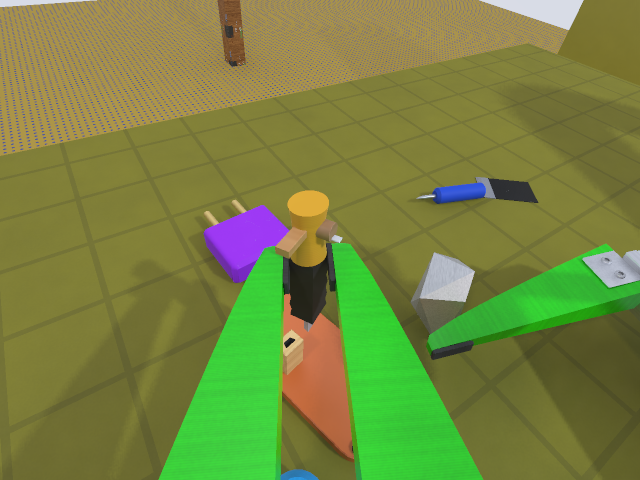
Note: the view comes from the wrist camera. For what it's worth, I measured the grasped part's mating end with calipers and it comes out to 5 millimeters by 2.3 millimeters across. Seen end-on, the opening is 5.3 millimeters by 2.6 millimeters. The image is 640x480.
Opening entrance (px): (289, 342)
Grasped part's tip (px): (308, 326)
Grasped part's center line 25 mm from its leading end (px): (308, 286)
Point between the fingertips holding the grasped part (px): (307, 249)
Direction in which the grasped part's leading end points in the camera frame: [-0.04, 0.74, 0.68]
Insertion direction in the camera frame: [-0.07, 0.69, 0.72]
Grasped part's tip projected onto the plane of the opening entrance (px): (307, 338)
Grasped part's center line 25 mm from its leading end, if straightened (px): (310, 289)
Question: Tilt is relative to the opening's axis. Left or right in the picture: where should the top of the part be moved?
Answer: Right
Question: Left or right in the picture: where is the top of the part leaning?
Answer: Left
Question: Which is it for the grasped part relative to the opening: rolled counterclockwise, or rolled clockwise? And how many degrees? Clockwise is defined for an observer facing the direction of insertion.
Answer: 15° counterclockwise
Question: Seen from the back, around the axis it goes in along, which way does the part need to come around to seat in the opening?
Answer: Clockwise
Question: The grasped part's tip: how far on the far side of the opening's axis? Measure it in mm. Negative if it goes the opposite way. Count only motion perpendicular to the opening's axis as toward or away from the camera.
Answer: 1.7
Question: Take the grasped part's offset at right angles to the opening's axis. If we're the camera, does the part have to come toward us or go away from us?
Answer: toward us
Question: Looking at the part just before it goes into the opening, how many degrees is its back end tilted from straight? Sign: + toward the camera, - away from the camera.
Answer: -4°
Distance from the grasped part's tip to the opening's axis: 8.1 mm
